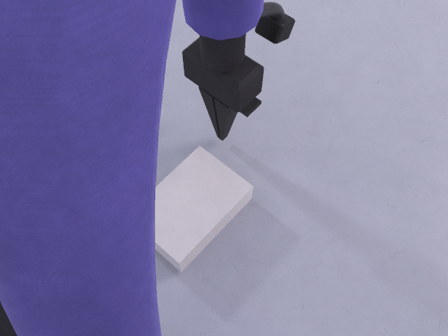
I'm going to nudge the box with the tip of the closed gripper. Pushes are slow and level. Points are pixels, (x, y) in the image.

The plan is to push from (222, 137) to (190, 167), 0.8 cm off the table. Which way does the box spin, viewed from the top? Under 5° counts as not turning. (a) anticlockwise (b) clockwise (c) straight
a
